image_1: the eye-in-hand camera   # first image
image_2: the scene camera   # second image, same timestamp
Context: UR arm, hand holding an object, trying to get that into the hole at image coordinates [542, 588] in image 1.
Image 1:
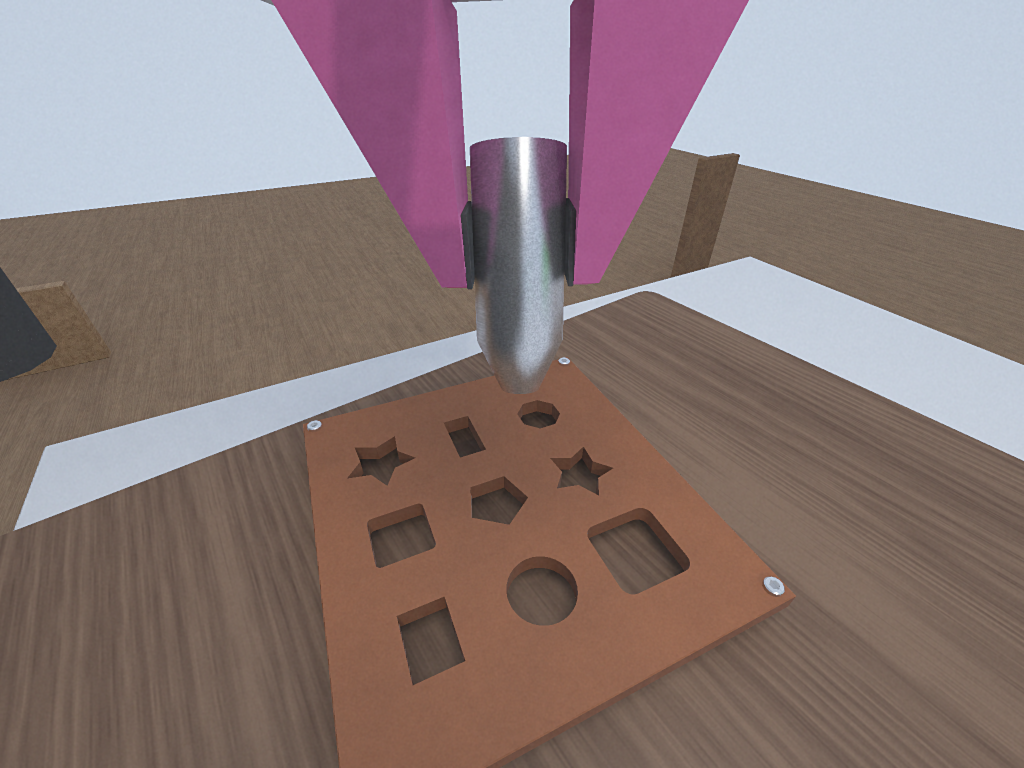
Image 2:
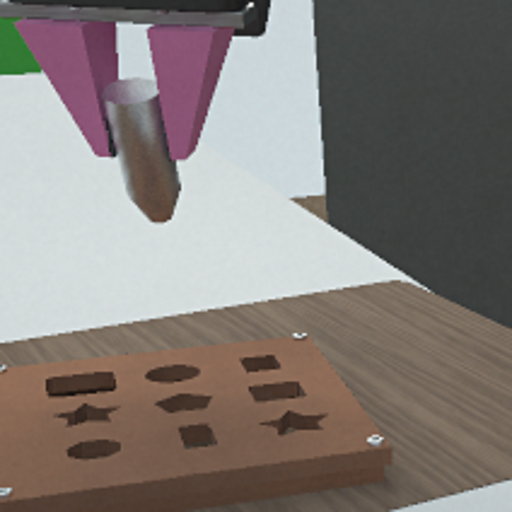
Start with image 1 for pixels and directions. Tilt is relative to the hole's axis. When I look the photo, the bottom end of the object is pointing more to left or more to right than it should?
right
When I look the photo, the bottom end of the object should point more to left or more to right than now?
left
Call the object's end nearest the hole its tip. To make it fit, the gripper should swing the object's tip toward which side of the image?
Left
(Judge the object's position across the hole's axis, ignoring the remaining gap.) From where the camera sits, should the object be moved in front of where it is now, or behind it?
in front
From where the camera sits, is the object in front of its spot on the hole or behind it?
behind
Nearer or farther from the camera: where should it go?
nearer
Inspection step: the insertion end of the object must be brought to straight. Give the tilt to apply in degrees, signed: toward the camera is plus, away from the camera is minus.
-19.9°
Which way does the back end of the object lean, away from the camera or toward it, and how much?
Away from the camera, 19.9 degrees.
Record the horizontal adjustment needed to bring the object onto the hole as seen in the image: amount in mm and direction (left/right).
9.8 mm right
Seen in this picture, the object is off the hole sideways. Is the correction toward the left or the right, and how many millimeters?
Toward the right, 9.8 mm
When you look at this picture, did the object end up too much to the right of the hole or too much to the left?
left
